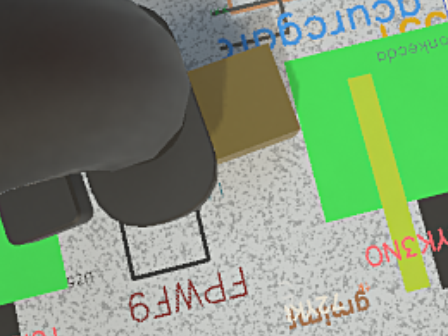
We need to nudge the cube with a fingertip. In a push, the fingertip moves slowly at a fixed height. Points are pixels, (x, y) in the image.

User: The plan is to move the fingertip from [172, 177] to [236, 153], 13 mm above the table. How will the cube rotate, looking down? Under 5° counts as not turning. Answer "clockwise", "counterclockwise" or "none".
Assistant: counterclockwise
